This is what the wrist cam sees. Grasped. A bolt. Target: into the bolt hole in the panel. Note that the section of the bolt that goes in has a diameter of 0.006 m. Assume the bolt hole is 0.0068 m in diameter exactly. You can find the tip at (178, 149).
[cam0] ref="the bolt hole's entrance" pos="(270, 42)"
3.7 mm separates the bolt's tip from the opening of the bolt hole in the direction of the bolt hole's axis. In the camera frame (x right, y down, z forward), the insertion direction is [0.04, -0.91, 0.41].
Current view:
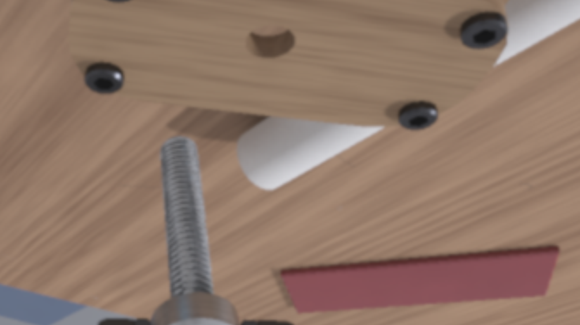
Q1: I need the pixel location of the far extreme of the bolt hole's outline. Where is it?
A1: (268, 58)
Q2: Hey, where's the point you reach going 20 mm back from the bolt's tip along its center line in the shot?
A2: (186, 239)
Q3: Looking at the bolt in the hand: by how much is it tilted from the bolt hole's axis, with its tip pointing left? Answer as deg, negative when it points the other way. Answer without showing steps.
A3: 6
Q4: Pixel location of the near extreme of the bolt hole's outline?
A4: (271, 25)
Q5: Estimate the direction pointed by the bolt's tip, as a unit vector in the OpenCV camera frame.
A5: [-0.04, -0.73, 0.68]
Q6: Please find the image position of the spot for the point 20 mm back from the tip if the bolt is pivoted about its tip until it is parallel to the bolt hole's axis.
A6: (174, 264)
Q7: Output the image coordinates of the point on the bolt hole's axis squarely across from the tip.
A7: (270, 64)
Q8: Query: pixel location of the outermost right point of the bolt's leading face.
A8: (196, 148)
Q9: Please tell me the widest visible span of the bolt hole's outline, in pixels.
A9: 50
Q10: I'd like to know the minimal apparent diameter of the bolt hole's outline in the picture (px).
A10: 32
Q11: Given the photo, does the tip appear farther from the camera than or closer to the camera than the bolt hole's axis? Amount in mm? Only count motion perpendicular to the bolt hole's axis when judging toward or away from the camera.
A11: 21.2 mm farther
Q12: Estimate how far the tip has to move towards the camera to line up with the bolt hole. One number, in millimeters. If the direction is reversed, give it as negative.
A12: 21.2
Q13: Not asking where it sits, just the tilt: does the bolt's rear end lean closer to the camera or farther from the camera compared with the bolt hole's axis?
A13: Closer
